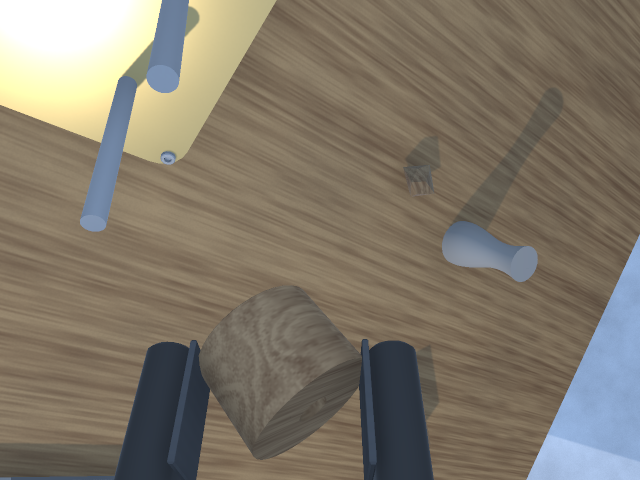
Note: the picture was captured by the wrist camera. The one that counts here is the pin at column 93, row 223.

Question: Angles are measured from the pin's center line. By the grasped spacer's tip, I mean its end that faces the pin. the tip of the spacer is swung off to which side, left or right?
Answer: left

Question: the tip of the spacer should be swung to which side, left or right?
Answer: right

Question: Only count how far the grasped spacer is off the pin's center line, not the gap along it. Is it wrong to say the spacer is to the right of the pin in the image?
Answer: No
